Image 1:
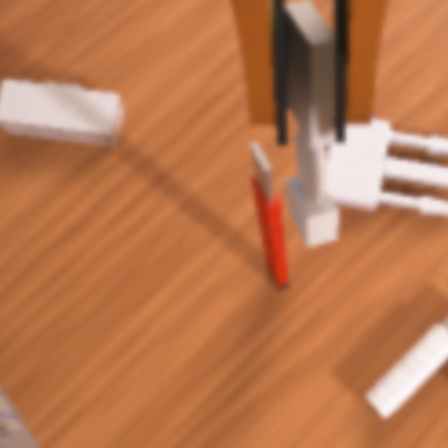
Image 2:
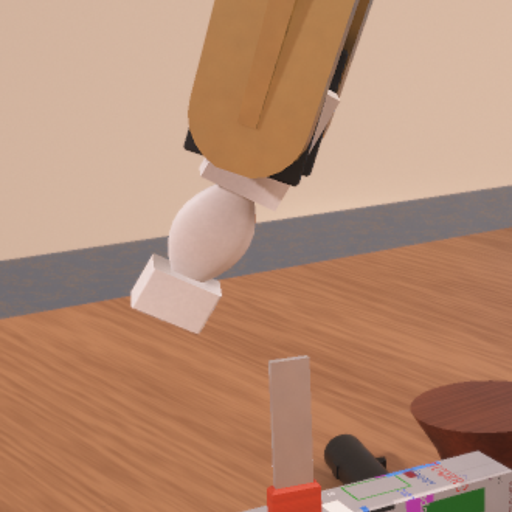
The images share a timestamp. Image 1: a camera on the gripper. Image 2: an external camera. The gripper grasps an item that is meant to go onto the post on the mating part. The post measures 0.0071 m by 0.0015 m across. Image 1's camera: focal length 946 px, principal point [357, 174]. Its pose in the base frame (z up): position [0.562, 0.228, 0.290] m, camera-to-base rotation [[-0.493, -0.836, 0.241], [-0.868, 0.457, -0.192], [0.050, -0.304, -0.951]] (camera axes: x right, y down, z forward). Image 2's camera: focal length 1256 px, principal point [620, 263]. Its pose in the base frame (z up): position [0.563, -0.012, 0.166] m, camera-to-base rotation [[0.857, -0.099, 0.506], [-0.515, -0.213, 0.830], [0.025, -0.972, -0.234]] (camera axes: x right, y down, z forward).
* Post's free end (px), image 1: [260, 156]
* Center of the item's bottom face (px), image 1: [312, 224]
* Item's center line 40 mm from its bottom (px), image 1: [310, 57]
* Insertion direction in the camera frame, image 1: [-0.05, 0.30, 0.95]
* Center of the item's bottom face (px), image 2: [164, 314]
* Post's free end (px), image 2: [288, 359]
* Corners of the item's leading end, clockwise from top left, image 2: [130, 292], [197, 319], [198, 336], [130, 308]
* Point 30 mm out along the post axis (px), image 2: [282, 196]
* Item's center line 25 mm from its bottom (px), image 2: [236, 191]
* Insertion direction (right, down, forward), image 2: [-0.03, 0.97, 0.23]
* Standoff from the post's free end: 11.3 mm
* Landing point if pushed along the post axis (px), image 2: [168, 377]
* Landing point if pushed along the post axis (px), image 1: [311, 237]
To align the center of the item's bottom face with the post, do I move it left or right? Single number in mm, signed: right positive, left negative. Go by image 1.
-9.6
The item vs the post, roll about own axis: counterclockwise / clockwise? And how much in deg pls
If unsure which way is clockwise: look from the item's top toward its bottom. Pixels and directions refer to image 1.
Clockwise, 8 degrees
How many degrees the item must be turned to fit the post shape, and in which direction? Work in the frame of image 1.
8° counterclockwise
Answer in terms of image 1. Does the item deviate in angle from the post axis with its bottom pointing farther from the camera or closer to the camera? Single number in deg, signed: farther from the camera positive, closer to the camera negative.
-31
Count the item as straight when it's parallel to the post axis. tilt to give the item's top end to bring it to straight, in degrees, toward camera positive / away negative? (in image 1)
+31°
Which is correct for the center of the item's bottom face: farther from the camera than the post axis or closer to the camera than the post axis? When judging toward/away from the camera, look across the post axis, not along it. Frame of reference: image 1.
Closer
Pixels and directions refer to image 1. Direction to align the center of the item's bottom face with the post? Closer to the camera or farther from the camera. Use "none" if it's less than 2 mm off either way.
Farther
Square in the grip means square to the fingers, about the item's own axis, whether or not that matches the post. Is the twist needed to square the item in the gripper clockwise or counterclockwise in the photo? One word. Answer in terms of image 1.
clockwise
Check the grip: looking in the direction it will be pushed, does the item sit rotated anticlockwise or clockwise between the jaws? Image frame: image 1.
It sits rotated anticlockwise between the jaws.
